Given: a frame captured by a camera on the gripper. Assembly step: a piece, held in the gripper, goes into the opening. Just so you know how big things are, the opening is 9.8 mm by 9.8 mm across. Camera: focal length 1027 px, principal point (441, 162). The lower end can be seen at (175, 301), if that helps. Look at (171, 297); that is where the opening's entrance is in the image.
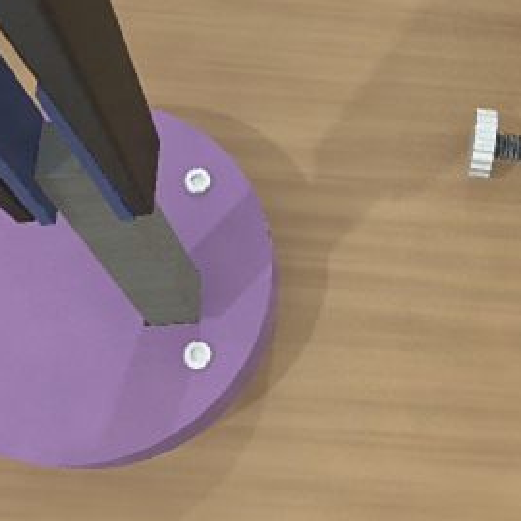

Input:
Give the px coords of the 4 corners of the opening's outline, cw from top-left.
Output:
(144, 272), (199, 269), (199, 322), (143, 326)
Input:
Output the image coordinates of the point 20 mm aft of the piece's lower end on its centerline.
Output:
(144, 255)
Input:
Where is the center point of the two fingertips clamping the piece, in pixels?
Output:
(93, 185)
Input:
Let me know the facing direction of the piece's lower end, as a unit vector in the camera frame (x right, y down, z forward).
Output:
[0.02, 0.49, 0.87]
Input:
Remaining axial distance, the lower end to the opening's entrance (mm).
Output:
Unclear from nearly end-on: about 0 to 14 mm. A side view would help.
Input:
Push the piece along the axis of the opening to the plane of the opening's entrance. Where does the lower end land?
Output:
(179, 305)
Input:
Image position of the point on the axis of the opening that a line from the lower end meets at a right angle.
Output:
(167, 293)
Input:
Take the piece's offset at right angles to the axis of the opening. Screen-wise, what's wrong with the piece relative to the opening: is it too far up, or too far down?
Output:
It's too far down on the screen.
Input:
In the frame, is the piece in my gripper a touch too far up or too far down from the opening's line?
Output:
down
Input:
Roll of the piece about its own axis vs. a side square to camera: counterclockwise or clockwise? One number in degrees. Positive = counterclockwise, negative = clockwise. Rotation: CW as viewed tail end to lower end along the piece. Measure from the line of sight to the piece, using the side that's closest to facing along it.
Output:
-34.6
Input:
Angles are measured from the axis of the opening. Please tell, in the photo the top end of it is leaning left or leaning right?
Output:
left
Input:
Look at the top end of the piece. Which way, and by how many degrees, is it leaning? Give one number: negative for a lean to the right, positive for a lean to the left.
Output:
+6.1°
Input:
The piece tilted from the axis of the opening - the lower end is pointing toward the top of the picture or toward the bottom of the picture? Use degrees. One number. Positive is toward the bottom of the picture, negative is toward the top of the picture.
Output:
10.6
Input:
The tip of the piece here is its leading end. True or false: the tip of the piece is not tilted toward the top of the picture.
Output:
True
